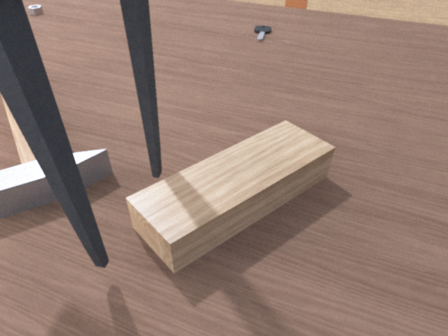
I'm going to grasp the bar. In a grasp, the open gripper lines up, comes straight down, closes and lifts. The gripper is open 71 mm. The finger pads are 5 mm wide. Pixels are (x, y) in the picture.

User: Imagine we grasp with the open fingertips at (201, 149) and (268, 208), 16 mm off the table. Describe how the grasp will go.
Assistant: It's held firmly, and lifts cleanly.
